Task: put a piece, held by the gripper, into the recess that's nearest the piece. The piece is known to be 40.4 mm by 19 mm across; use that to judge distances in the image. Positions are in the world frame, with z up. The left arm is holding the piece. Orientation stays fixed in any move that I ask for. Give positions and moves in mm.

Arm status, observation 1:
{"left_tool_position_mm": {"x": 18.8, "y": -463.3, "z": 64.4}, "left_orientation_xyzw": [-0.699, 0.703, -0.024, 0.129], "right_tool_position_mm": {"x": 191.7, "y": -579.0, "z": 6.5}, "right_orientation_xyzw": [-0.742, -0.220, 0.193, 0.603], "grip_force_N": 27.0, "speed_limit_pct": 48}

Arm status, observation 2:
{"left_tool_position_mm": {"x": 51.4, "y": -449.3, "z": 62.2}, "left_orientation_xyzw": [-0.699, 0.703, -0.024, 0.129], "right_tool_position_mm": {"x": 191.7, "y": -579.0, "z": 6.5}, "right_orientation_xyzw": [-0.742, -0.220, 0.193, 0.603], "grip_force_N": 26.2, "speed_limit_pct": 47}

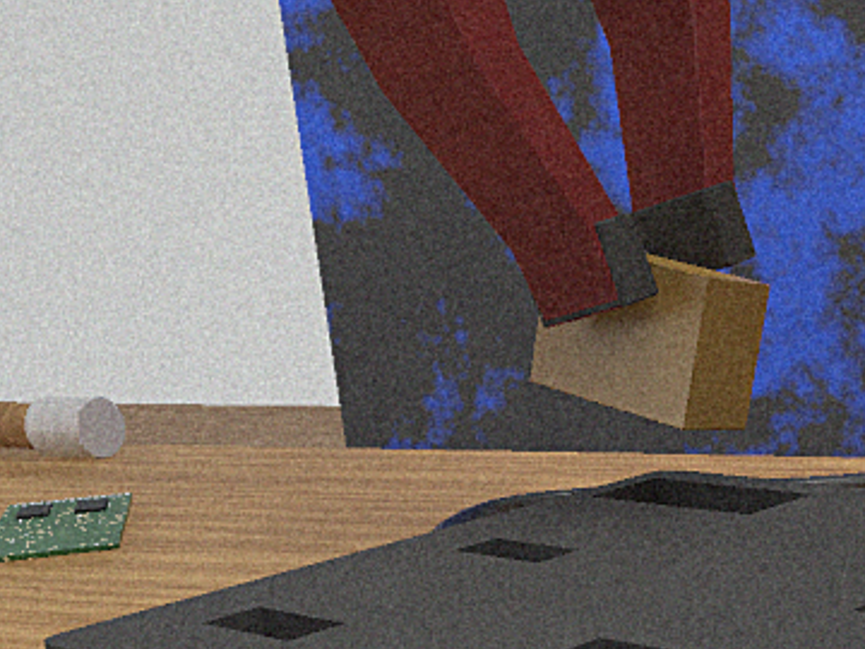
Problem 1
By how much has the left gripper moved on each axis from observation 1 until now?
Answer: {"x": 32.6, "y": 14.0, "z": -2.2}
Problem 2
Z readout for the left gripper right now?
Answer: 62.2 mm
